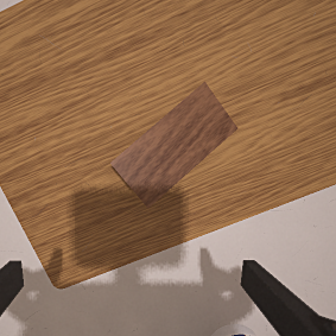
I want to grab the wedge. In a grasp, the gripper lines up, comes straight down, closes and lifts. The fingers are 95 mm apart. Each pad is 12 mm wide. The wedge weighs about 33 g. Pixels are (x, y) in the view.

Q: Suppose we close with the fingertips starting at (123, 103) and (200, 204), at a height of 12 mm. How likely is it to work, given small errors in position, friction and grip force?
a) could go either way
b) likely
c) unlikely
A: b
